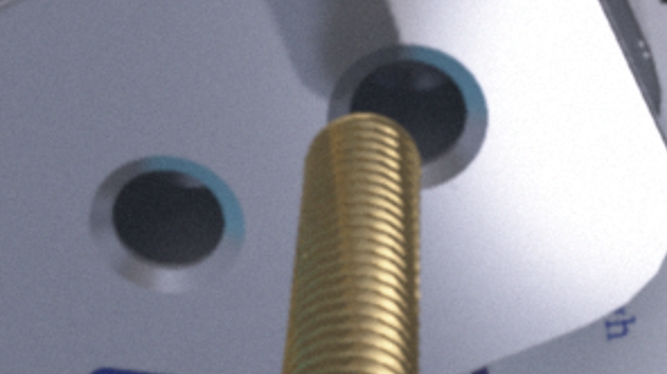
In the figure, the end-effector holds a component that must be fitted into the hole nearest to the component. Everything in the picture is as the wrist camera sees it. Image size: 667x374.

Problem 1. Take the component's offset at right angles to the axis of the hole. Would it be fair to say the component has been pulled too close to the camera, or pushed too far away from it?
pulled
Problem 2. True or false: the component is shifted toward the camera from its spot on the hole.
True
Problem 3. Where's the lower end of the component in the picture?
[363, 164]
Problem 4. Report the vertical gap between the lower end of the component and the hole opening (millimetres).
10.6
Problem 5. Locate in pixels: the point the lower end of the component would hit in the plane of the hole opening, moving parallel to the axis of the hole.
[366, 107]
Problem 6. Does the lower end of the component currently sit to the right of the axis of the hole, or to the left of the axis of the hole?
Left
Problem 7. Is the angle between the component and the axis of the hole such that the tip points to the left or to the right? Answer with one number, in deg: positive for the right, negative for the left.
0
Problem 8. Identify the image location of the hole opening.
[407, 119]
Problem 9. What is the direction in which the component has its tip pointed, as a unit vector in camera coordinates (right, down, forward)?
[0.03, -0.59, 0.81]
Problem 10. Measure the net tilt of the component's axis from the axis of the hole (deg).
0
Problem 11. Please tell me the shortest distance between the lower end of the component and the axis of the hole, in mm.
3.8
